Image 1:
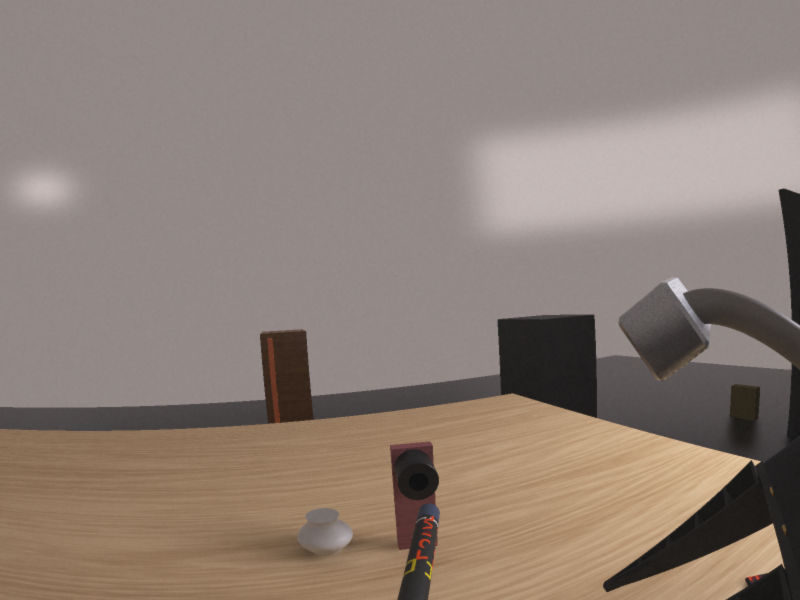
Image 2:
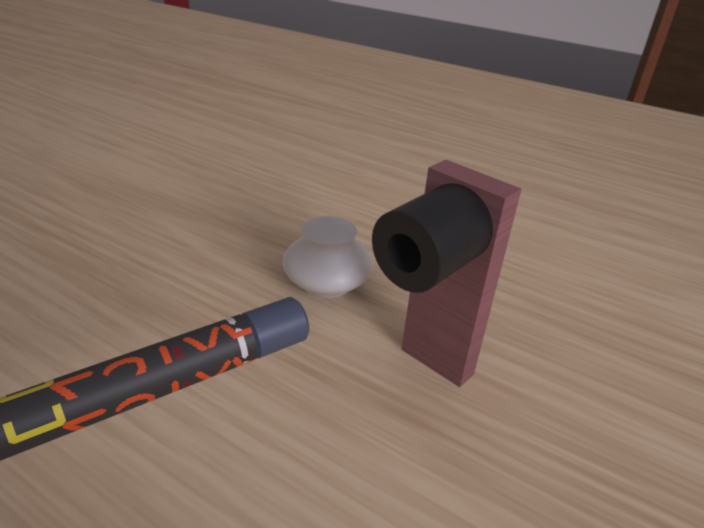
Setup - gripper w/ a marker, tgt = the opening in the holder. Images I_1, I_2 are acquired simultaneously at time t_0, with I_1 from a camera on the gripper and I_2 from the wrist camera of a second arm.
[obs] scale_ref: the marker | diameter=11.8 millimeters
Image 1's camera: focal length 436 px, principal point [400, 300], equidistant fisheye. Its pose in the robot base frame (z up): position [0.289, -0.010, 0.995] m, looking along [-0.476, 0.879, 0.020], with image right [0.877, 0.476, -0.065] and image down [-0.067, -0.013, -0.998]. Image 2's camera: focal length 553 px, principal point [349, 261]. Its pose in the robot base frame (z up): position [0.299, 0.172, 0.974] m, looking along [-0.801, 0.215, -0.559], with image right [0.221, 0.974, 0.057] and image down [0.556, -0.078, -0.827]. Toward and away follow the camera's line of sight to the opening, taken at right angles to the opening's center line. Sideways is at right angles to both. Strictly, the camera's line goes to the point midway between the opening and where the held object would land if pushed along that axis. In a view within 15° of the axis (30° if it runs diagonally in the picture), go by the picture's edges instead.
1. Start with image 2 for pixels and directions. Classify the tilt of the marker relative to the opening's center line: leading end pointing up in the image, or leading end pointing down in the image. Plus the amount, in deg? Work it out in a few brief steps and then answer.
Leading end at [299, 317]
50 mm back along its center line: [93, 394]
If it were straight, that would be at [114, 427]
The difference has a component of 40.1 px up in the image
At about 4.85 px/mm, that's 40.1 / 4.85 = 8.3 mm
Its back end leans asin(8.3 / 50) = 10° that way, so its leading end points down in the image
Answer: Down, 10°

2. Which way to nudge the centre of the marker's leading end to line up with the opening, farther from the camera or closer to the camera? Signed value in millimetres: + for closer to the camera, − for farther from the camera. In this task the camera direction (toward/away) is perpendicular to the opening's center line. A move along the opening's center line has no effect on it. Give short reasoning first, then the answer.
Image 2: leading end at [299, 317], opening at [404, 253]
Image 1: leading end at [429, 511], opening at [418, 482]
Let g be the gap along the axis, d the offset away from image 2's camera, and s the offset downward in image 2
s ≈ 0.7 mm
In image 2 it looks 31.2 mm out along the axis: 0.72 g + 0.69 d = 31.2
In image 1 it looks -0.2 mm across the axis (right is positive): -0.83 d + 0.56 s = -0.2
Solving: g = 42.6 mm, d = 0.7 mm
Answer: 0.7

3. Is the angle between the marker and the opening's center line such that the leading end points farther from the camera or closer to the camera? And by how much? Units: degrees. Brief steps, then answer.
If it were straight, the marker would be seen about 59° from end-on
It's seen about 69° from end-on
Its back end leans 69 - 59 = 10° farther from the camera, so its leading end points closer to the camera
Answer: Closer, 10°
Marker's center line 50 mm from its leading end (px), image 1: [420, 561]
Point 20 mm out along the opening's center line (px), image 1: [423, 494]
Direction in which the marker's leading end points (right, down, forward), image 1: [0.14, 0.00, 0.99]
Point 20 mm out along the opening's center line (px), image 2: [359, 279]
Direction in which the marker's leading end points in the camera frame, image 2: [0.84, -0.28, 0.47]
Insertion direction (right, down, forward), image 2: [0.68, -0.38, 0.62]
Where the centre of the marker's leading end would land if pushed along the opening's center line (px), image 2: [403, 256]
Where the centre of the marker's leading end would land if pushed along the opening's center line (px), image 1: [418, 483]
